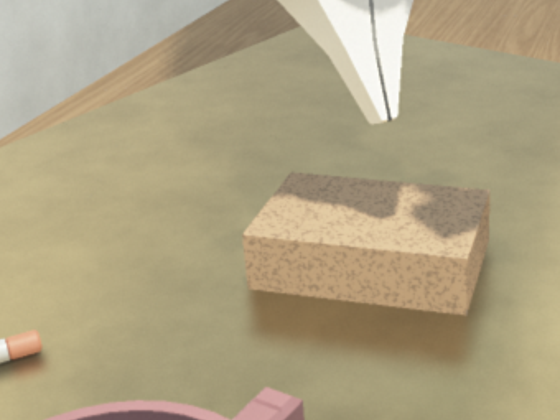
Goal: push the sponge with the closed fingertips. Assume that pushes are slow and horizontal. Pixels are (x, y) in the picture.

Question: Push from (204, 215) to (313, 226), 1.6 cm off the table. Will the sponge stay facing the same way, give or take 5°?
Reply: Yes.
